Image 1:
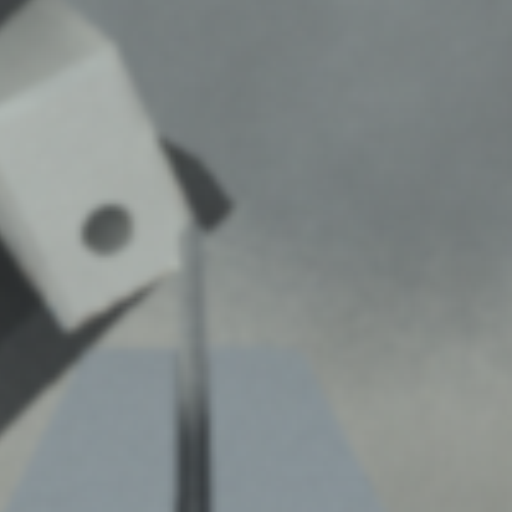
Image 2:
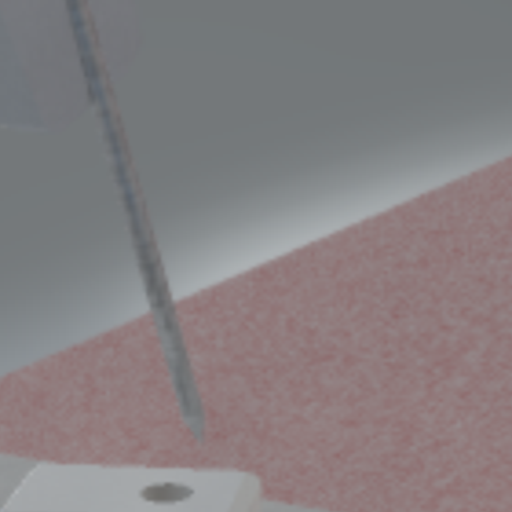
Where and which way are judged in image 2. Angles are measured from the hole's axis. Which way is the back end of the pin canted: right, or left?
It's canted left.
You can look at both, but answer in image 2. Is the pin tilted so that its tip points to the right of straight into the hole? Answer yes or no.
yes
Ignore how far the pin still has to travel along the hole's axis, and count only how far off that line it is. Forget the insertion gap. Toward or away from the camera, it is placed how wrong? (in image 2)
Too far away from the camera
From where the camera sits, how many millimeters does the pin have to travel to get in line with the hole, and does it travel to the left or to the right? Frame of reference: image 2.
3.3 mm, to the left
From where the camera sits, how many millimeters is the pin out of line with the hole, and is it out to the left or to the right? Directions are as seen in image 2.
3.3 mm, to the right
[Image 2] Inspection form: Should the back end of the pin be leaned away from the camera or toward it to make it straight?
The back end should be leaned 16° away from the camera.
